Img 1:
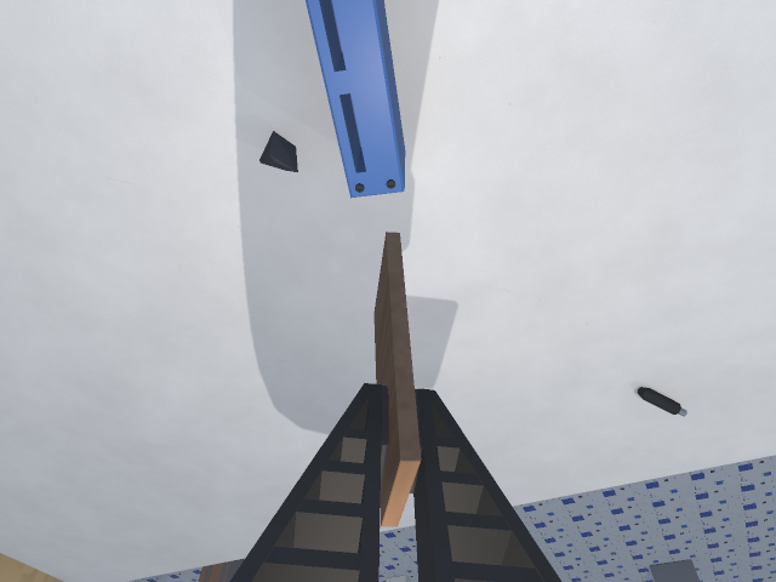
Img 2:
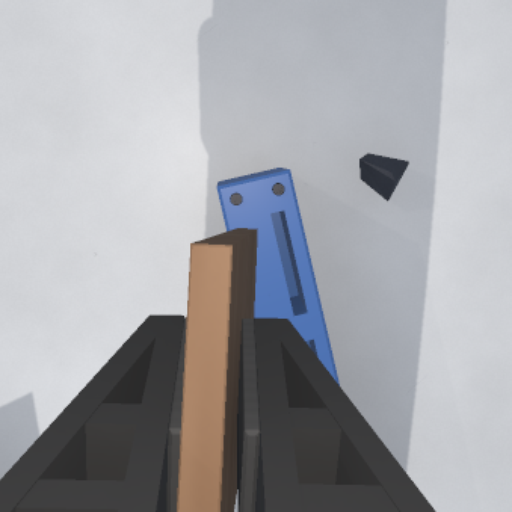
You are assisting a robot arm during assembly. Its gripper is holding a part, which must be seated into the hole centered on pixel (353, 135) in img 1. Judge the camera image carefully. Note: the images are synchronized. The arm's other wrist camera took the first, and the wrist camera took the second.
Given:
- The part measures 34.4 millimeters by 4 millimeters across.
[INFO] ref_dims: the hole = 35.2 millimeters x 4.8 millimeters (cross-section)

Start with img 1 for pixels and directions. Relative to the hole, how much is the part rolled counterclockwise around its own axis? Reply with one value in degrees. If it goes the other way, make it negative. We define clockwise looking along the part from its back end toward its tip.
-15.5
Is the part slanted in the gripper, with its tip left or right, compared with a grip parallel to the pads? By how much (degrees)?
5.1° left
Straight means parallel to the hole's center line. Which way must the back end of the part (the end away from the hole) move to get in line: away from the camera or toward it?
Toward it
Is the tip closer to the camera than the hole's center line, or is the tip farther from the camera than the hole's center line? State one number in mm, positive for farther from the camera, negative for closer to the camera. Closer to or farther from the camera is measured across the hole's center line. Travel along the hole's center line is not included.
3.1
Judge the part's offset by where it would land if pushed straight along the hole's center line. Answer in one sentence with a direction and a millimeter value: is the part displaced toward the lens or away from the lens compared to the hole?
It is displaced 3.1 mm away from the lens.
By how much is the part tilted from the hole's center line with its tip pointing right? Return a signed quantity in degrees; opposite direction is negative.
-5.2
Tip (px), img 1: [386, 275]
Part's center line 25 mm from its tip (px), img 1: [389, 340]
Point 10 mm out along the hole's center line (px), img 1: [351, 145]
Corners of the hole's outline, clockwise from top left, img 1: [339, 94], [350, 93], [366, 171], [356, 173]
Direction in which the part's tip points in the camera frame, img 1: [-0.04, -0.72, 0.69]
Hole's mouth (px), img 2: [289, 263]
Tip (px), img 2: [244, 316]
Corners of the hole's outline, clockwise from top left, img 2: [270, 213], [284, 210], [307, 312], [294, 316]
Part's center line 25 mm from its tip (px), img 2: [235, 341]
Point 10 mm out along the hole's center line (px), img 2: [292, 268]
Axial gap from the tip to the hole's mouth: 87.7 mm
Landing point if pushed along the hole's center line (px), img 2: [236, 250]
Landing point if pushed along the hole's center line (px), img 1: [393, 148]
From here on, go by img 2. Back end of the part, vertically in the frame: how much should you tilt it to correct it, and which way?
5.1°, down
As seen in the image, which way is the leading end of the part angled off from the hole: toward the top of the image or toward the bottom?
bottom
